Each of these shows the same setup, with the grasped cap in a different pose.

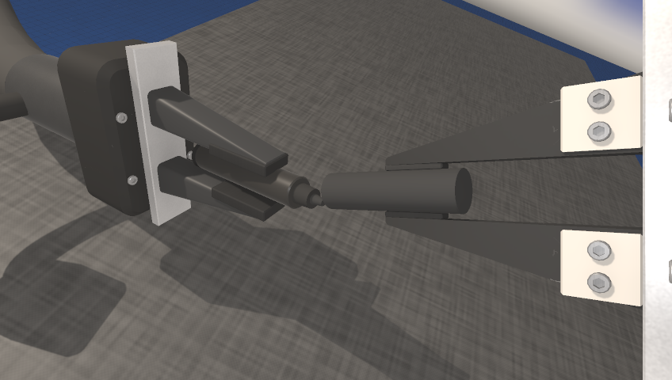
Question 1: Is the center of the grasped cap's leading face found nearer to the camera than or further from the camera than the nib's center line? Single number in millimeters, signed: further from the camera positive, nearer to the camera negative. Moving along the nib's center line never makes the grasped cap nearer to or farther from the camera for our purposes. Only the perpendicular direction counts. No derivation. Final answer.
-3

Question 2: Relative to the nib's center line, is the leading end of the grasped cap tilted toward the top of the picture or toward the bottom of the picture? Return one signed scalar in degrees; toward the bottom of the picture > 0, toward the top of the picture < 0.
16
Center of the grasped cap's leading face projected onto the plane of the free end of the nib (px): (325, 188)
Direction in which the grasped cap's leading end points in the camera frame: [-0.77, 0.00, 0.64]

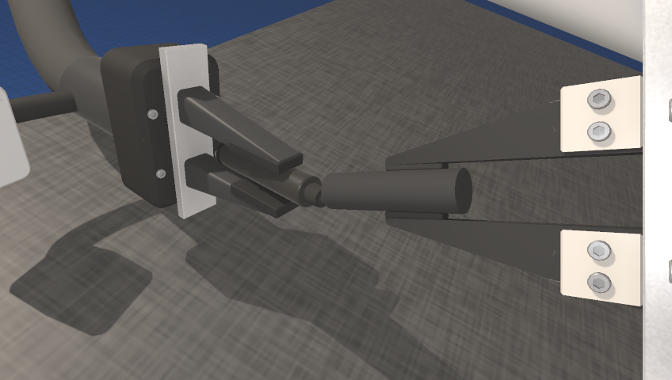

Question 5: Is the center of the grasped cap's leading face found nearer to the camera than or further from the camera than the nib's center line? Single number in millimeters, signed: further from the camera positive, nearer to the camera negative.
-5

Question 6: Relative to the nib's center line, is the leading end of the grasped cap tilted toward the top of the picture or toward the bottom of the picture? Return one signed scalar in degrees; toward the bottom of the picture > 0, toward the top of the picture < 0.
18
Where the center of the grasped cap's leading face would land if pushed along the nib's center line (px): (328, 189)
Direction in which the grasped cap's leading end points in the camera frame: [-0.77, 0.00, 0.64]

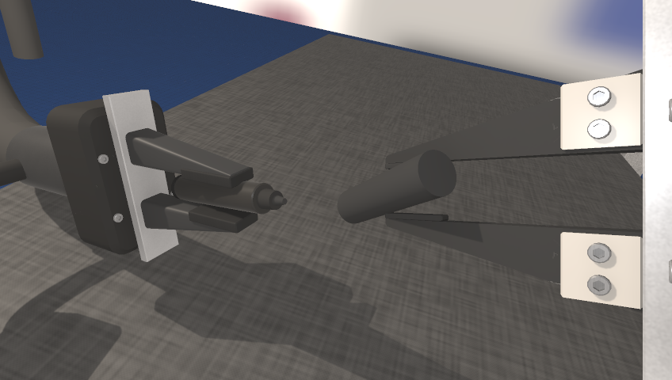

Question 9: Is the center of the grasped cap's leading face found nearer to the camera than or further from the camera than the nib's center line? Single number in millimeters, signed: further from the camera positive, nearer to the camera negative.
11

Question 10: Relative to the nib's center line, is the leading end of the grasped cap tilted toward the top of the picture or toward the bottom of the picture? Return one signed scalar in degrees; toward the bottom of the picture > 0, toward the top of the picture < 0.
14
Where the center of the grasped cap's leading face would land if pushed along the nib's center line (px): (302, 200)
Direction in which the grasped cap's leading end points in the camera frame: [-0.43, 0.22, 0.88]

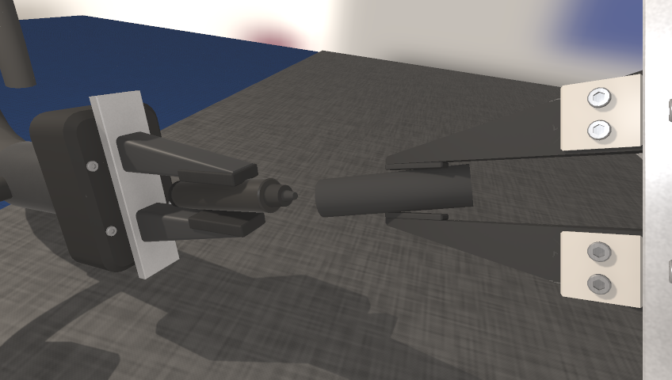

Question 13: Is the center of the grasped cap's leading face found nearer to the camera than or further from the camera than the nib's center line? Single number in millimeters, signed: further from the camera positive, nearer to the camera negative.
2

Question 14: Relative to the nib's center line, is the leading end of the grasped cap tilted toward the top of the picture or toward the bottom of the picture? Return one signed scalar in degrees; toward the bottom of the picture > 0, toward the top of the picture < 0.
6
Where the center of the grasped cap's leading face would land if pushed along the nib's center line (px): (299, 198)
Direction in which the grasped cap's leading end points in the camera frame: [-0.94, 0.09, 0.32]

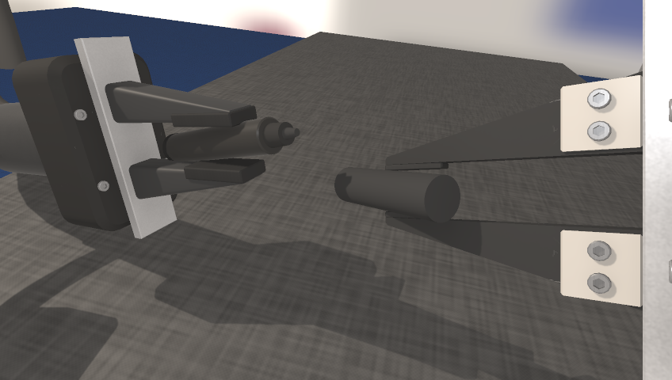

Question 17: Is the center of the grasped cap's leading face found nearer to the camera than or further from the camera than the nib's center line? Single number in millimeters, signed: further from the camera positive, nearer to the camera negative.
26

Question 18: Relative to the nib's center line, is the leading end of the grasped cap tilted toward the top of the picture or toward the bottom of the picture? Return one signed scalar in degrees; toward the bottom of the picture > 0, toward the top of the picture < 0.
-3
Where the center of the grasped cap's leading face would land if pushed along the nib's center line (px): (344, 184)
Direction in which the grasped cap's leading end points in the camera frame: [-0.48, -0.09, 0.87]

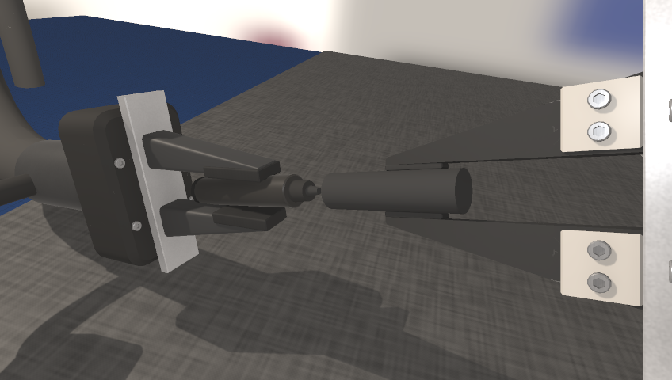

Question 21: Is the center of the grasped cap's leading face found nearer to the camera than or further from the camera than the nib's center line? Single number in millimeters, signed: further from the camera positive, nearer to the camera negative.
0

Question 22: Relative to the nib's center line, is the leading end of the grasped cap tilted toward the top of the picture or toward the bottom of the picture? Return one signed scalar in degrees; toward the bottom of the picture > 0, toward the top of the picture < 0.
0
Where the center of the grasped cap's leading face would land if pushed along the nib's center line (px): (319, 190)
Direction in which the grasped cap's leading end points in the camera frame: [-0.77, 0.00, 0.64]

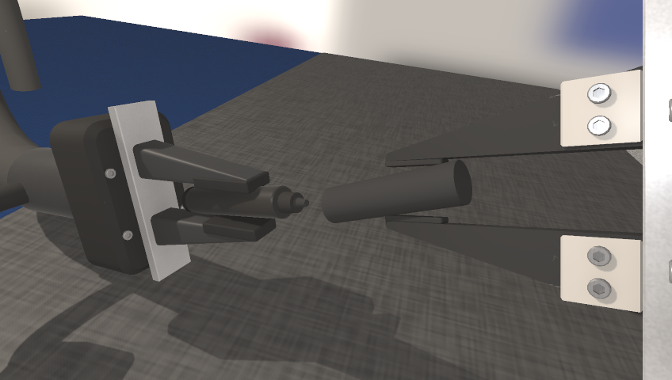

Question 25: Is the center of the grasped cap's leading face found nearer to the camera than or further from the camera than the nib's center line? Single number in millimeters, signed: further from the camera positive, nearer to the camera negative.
2

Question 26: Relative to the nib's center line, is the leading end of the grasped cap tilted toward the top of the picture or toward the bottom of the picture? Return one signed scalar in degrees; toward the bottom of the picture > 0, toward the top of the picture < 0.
9
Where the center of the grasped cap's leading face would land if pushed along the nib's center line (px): (309, 204)
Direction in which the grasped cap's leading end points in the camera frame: [-0.76, 0.16, 0.63]

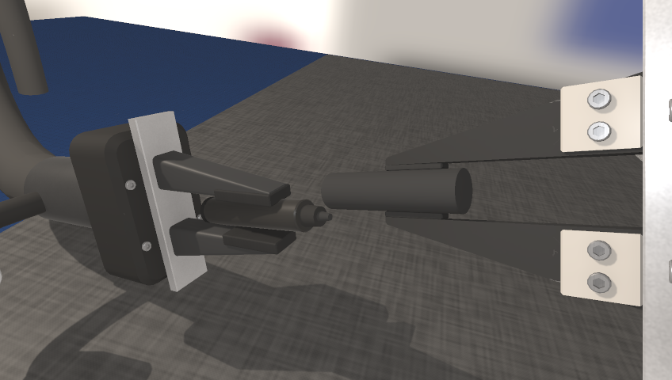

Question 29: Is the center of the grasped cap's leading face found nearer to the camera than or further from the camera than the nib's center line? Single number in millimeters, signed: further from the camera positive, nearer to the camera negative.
-4

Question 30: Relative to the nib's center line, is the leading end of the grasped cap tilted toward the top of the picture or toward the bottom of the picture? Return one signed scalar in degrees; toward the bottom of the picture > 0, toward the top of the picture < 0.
0
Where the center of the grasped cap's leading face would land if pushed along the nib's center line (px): (324, 190)
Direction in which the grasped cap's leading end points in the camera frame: [-0.77, 0.00, 0.64]
